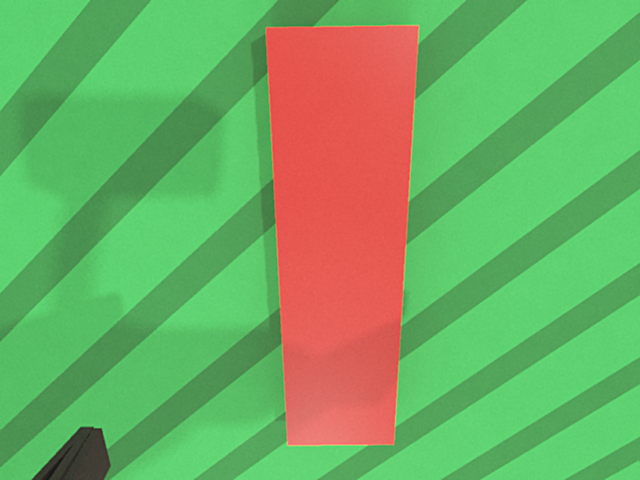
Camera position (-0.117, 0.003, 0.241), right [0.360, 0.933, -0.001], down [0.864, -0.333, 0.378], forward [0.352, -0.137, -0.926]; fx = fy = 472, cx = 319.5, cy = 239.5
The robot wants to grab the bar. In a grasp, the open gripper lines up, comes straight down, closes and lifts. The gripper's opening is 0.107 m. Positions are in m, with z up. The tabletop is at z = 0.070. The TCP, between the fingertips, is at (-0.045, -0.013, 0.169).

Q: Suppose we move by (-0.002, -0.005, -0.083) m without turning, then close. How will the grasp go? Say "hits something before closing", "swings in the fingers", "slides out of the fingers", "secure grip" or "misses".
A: secure grip

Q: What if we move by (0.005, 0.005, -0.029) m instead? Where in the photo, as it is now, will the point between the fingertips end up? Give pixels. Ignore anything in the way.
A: (387, 364)

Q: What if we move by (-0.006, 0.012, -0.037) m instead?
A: (395, 307)
